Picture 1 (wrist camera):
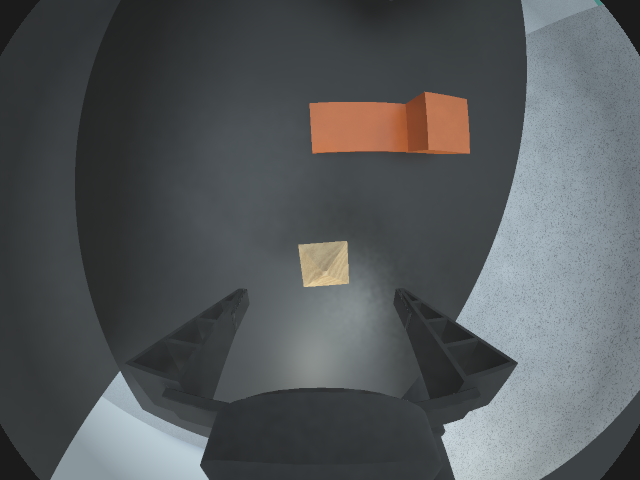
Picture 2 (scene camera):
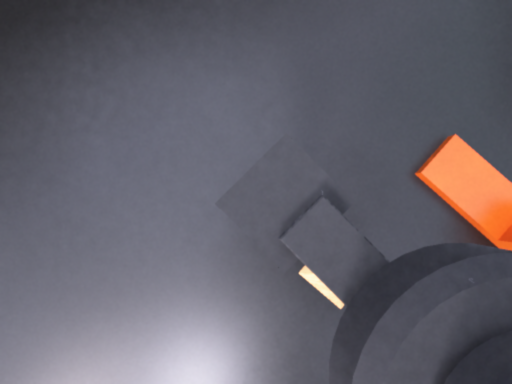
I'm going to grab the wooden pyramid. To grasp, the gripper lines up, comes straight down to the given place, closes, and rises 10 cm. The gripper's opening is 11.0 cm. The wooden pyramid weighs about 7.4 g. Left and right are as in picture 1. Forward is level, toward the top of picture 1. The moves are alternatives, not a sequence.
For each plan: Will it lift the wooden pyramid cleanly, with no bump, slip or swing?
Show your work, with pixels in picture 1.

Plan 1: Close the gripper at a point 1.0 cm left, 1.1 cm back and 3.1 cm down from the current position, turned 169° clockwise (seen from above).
Open fingertips: (251, 296) and (372, 277)
Their height above the table: 2.3 cm
Way in: clear.
Between the pads: nothing. They close 0.6 cm short of it.
Answer: No.

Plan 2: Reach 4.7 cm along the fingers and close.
Open fingertips: (262, 269) and (380, 269)
Their height above the table: 0.7 cm
Way in: clear.
The fingers overlap it by 1.0 cm from their tips.
They meet a corner or a slope.
That's too steep for friction to hold.
Answer: No.
